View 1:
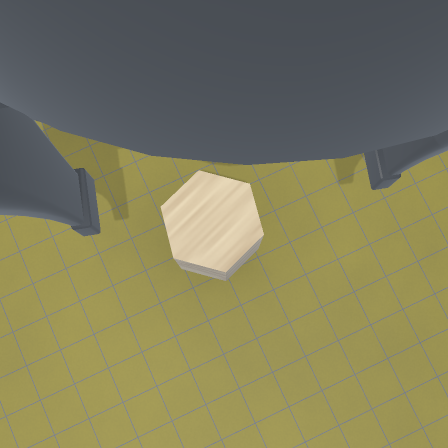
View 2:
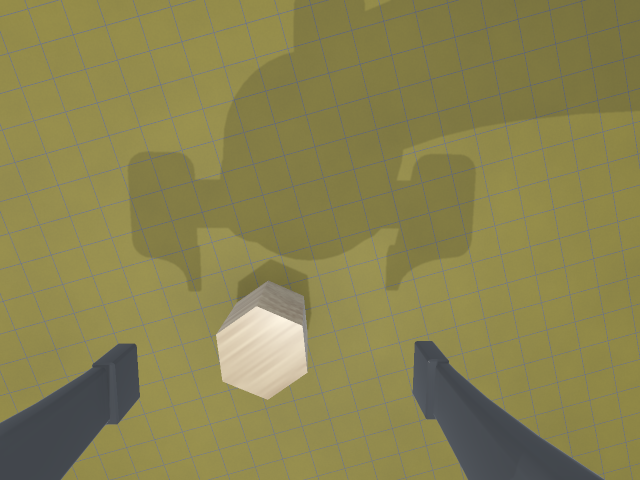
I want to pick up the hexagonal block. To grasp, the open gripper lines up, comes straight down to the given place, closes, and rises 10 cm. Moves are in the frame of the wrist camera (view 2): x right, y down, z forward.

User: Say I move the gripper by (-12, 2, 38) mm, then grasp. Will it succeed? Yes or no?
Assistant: Yes

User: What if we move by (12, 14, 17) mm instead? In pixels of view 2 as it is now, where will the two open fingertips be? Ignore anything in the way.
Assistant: (195, 391) and (434, 388)

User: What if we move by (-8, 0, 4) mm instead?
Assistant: (122, 366) and (388, 363)
